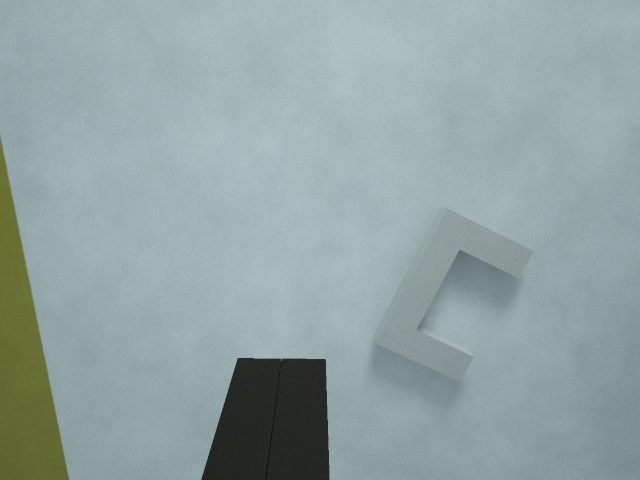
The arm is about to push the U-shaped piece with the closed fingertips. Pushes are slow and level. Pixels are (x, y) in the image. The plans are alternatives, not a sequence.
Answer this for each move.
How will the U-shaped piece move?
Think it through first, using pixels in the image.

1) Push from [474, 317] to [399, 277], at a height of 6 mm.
Center of mass: [441, 290]
Looking along the push, its line passes 5 mm left of the center of mass.
Pushing on the left turns it clockwise.
Answer: It slides, and turns clockwise by about 25° (seen from above).

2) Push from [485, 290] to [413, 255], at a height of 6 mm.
Center of mass: [441, 290]
Looking along the push, its line passes 11 mm right of the center of mass.
Pushing on the right turns it counterclockwise.
Answer: It slides, and turns counterclockwise by about 25° (seen from above).

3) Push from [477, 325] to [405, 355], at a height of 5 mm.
Center of mass: [441, 290]
Looking along the push, its line passes 28 mm left of the center of mass.
Pushing on the left turns it clockwise.
Answer: It slides, and turns clockwise by about 30° (seen from above).

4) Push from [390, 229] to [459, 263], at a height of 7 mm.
Center of mass: [441, 290]
Looking along the push, its line passes 19 mm left of the center of mass.
Pushing on the left turns it clockwise.
Answer: It slides, and turns clockwise by about 35° (seen from above).

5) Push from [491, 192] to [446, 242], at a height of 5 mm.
Center of mass: [441, 290]
Looking along the push, its line passes 16 mm right of the center of mass.
Pushing on the right turns it counterclockwise.
Answer: It slides, and turns counterclockwise by about 15° (seen from above).

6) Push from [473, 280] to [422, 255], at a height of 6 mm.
Center of mass: [441, 290]
Looking along the push, its line passes 13 mm right of the center of mass.
Pushing on the right turns it counterclockwise.
Answer: It slides, and turns counterclockwise by about 25° (seen from above).

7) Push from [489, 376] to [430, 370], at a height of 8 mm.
Center of mass: [441, 290]
Looking along the push, its line passes 48 mm left of the center of mass.
Pushing on the left turns it clockwise.
Answer: It slides, and turns clockwise by about 25° (seen from above).

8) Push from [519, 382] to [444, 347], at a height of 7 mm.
Center of mass: [441, 290]
Looking along the push, its line passes 29 mm left of the center of mass.
Pushing on the left turns it clockwise.
Answer: It slides, and turns clockwise by about 25° (seen from above).
